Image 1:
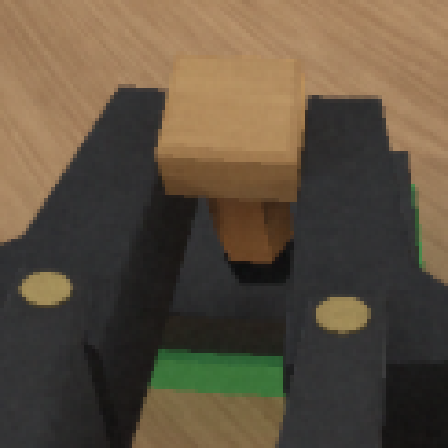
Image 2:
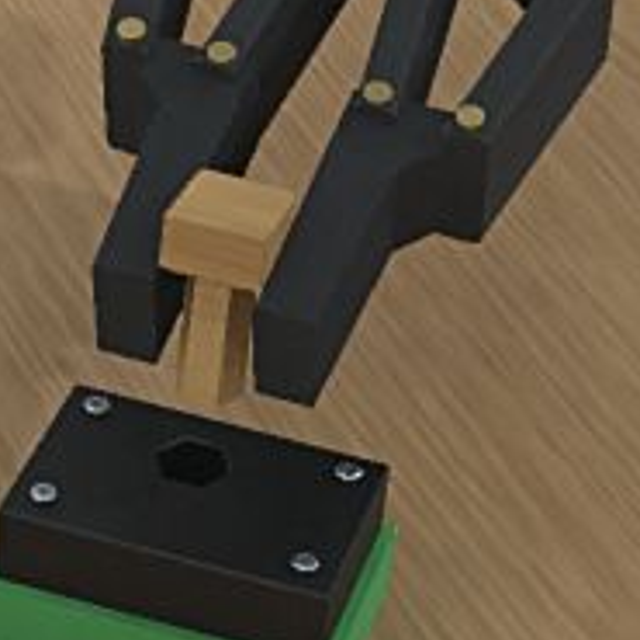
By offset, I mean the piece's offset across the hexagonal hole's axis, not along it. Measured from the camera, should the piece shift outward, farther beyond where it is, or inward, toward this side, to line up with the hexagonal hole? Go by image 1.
Outward
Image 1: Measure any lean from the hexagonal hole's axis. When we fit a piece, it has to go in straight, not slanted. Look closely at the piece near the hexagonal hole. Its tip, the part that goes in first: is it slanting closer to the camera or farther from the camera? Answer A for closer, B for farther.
B
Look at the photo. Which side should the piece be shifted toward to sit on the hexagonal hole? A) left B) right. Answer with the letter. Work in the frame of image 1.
B
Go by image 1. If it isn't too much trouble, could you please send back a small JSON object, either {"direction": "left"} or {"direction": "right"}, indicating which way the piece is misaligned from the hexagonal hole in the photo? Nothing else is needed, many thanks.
{"direction": "left"}
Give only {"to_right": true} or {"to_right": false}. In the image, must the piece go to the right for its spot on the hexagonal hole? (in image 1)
{"to_right": true}
